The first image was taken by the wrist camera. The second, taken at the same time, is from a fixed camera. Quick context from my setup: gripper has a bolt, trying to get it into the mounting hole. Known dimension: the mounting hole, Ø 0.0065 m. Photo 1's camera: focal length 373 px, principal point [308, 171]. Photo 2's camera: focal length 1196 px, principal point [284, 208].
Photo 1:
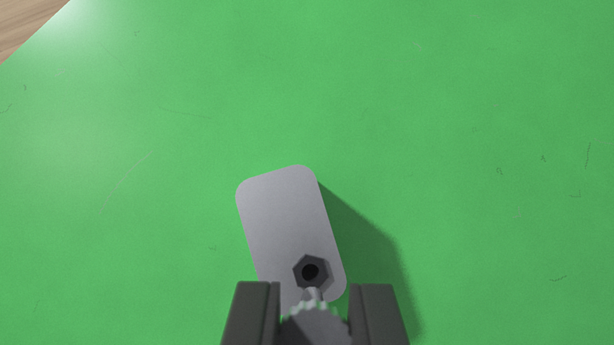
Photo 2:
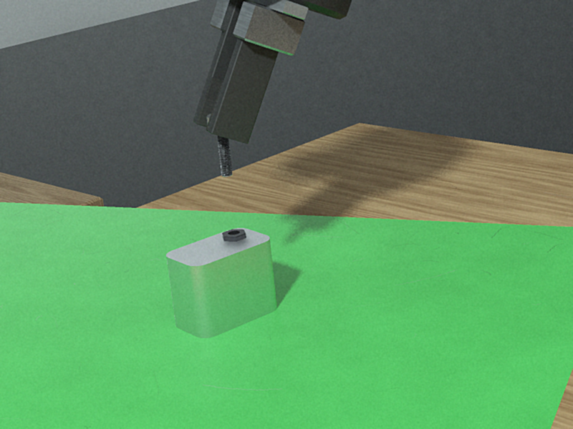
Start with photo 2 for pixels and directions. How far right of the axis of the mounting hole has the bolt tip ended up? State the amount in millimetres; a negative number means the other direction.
0.0
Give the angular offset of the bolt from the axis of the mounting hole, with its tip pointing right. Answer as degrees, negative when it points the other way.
0
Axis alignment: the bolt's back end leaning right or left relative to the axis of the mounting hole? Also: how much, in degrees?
0°
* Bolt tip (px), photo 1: [312, 297]
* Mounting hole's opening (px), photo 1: [310, 272]
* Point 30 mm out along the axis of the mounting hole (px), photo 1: [311, 295]
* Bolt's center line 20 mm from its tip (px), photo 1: [313, 322]
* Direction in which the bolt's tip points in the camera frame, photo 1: [0.00, 0.06, 1.00]
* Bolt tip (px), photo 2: [227, 175]
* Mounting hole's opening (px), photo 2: [233, 232]
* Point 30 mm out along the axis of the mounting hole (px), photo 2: [227, 179]
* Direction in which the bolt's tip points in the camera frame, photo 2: [0.09, 0.94, 0.32]
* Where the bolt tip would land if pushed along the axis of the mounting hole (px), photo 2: [233, 232]
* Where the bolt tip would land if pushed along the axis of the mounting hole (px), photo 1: [311, 272]
